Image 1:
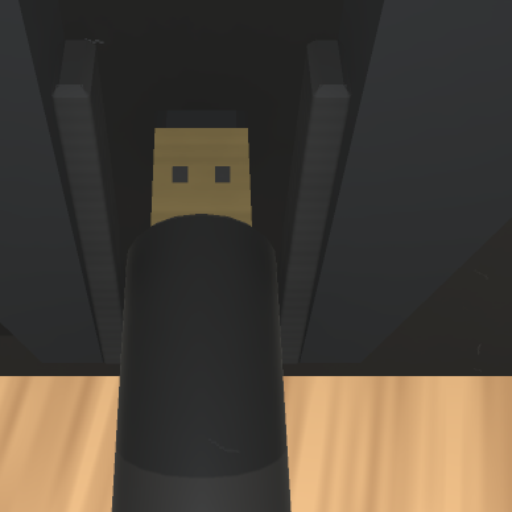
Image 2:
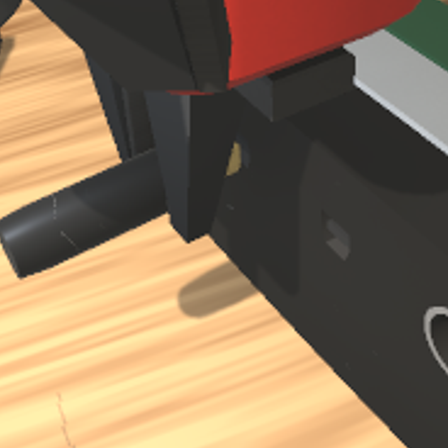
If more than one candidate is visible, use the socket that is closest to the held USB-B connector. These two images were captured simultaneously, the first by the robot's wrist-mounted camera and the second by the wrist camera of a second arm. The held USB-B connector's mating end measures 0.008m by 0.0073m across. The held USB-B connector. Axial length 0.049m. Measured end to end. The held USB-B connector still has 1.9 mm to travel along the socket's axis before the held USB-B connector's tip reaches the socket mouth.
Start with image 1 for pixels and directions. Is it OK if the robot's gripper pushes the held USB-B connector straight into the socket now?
Yes. It's lined up and straight, so slide it straight in.
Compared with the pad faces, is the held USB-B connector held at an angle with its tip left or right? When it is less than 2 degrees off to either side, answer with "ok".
ok
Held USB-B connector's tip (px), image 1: (201, 158)
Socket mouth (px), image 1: (201, 144)
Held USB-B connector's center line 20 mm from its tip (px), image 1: (201, 343)
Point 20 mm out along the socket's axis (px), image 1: (201, 324)
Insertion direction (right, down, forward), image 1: [0.00, -0.87, 0.48]
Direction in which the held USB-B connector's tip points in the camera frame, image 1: [0.00, -0.87, 0.48]
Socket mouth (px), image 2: (238, 145)
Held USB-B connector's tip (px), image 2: (230, 149)
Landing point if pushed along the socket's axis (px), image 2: (238, 145)
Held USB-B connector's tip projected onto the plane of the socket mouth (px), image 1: (201, 143)
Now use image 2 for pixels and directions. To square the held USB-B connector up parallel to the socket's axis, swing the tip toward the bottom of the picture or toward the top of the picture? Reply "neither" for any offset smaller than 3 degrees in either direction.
neither
